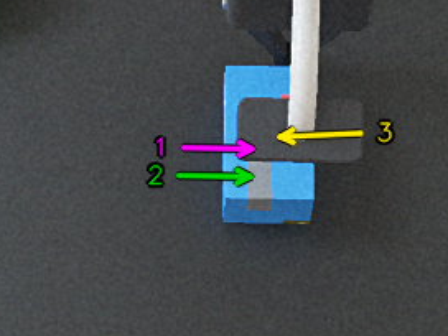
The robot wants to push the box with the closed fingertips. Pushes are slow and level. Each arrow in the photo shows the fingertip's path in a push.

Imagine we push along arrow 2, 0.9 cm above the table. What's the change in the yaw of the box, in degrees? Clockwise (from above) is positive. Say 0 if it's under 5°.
-23
